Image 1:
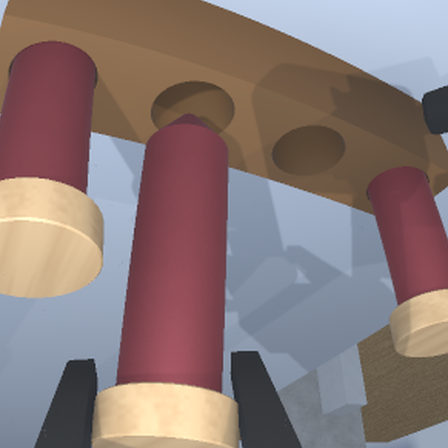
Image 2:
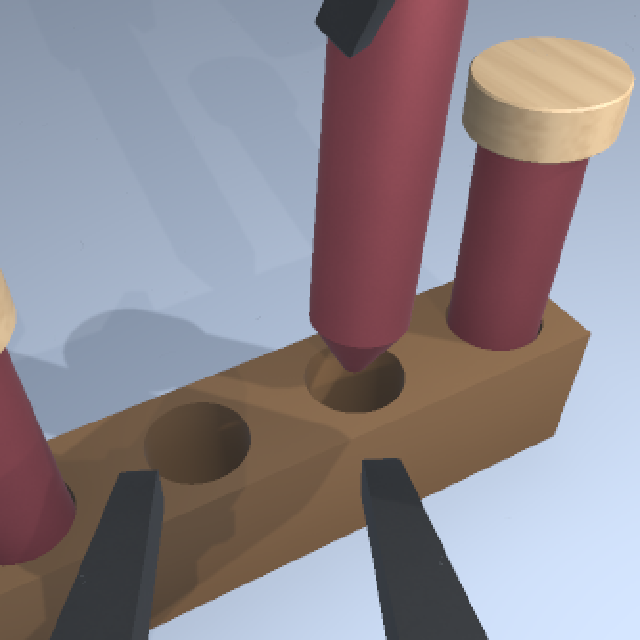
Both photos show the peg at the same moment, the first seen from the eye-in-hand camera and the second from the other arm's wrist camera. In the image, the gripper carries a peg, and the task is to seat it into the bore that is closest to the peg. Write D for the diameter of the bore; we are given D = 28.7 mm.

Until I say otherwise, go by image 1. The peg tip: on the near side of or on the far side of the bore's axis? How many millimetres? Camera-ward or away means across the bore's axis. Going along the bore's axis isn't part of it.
far side, 1.2 mm
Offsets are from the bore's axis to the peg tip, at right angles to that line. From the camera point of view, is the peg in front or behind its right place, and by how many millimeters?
Behind, 1.2 mm
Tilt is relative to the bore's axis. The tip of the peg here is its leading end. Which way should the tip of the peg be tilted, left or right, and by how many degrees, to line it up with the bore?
Left, 7 degrees
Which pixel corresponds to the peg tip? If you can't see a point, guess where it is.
(189, 120)
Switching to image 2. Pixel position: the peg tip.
(353, 365)
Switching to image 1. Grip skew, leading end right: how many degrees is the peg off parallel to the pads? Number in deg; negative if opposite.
7
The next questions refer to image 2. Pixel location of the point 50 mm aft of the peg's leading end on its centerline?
(374, 195)
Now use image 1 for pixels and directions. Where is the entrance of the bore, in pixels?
(192, 112)
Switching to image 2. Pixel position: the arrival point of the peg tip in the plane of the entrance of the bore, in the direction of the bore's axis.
(353, 371)
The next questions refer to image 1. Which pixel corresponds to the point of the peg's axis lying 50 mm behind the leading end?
(180, 238)
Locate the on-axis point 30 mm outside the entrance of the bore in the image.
(199, 176)
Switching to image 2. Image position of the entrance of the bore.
(354, 376)
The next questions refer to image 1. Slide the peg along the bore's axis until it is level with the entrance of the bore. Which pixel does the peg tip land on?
(189, 115)
